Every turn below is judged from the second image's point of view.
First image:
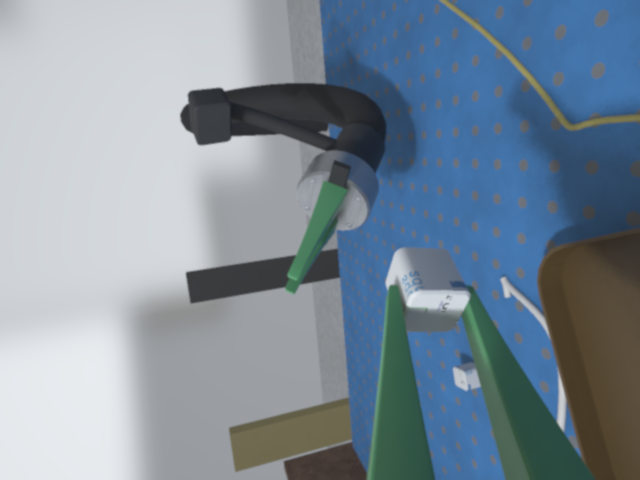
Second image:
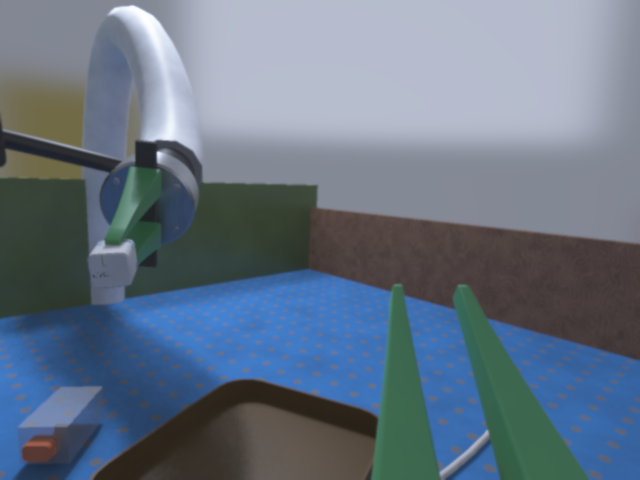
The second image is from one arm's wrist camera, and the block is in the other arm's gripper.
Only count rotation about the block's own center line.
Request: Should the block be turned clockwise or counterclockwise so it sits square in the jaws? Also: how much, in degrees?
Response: 6° clockwise
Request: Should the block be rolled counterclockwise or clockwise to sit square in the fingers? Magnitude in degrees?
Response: 6° clockwise
